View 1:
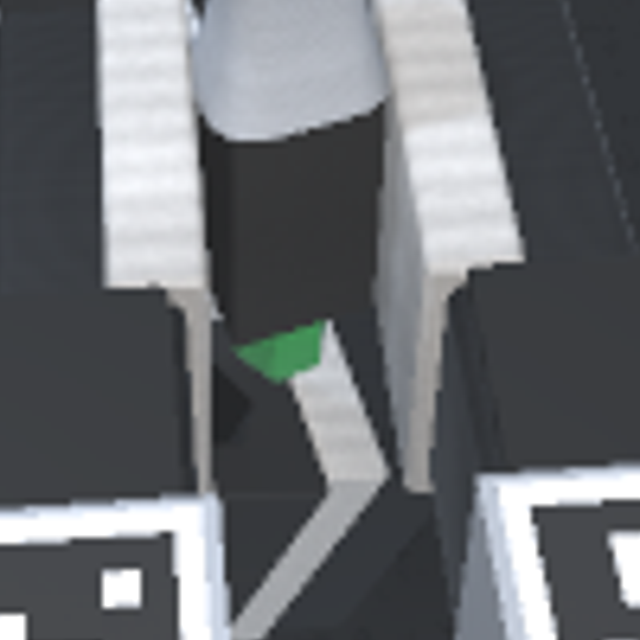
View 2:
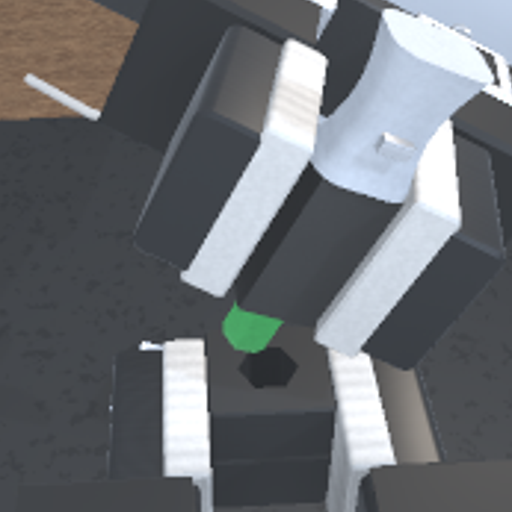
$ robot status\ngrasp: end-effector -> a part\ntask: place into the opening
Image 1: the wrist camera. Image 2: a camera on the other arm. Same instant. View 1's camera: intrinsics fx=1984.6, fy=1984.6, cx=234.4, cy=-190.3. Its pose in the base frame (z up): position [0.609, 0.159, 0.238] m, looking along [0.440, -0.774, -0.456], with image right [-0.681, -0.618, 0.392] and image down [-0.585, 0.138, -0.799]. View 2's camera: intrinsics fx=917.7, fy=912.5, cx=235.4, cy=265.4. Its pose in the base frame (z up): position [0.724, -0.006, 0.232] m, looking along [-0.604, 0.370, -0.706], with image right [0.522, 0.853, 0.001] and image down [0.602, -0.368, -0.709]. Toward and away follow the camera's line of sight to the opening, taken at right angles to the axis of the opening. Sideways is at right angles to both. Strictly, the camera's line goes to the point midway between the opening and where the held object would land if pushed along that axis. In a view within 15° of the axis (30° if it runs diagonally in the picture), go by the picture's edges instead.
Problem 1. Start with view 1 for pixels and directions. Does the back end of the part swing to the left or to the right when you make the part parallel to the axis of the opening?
Right
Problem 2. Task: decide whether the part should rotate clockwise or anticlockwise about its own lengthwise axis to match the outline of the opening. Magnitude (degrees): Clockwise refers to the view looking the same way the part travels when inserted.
3° clockwise
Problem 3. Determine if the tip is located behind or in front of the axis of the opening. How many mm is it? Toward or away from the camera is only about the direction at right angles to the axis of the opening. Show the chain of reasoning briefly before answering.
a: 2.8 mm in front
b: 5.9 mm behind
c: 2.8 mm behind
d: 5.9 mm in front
View 1: tip at (280, 350), opening at (205, 403)
View 2: tip at (242, 337), opening at (268, 367)
Let g be the gap along the axis, d the offset away from view 1's camera, and s the offset to the right in view 1
s ≈ 2.7 mm
In view 1 it looks 6.8 mm out along the axis: 0.71 g + 0.7 d - 0.01 s = 6.8
In view 2 it looks 4.1 mm out along the axis: 0.67 g - 0.59 d + 0.45 s = 4.1
Solving: g = 6.8 mm, d = 2.8 mm
So: c
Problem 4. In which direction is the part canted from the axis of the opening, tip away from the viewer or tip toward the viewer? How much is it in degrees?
17° away
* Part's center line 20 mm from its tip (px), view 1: (284, 189)
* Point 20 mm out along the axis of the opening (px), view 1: (310, 241)
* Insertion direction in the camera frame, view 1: [-0.41, 0.76, 0.50]
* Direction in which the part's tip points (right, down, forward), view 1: [0.00, 0.77, 0.64]
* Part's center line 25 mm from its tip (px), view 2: (326, 212)
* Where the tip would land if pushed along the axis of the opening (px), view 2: (242, 369)
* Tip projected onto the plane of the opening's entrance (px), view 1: (245, 402)
